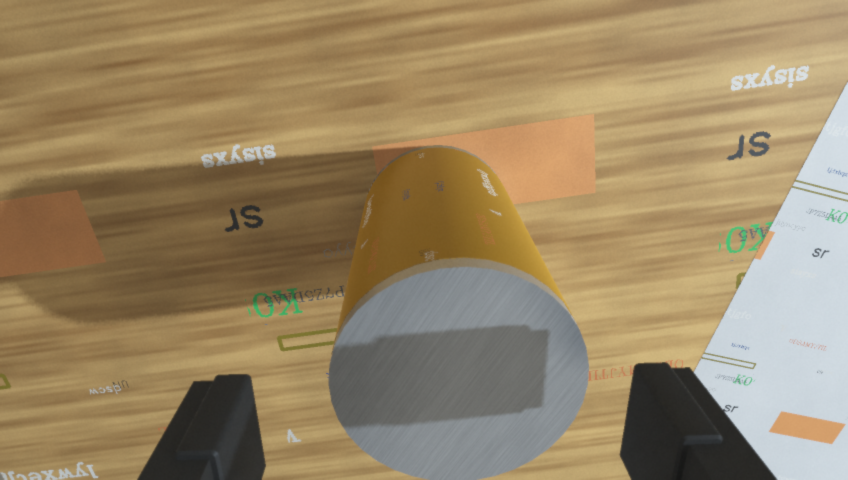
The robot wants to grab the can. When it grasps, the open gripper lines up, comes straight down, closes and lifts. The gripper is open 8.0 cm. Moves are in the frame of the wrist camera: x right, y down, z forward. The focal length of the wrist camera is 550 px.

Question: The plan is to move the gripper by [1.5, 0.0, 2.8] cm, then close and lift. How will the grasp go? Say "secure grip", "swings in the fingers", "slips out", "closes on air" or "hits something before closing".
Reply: hits something before closing

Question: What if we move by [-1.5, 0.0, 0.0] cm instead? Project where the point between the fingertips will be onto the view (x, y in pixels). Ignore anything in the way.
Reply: [377, 416]

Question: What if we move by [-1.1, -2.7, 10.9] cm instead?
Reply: [407, 267]

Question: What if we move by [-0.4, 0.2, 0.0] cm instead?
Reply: [423, 425]

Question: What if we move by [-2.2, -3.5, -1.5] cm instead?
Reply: [329, 258]

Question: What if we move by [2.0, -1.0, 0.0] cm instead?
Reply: [533, 370]

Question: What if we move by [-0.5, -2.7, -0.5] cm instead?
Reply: [421, 295]

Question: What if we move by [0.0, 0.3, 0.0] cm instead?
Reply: [443, 428]

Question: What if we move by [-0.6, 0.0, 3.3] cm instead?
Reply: [419, 378]
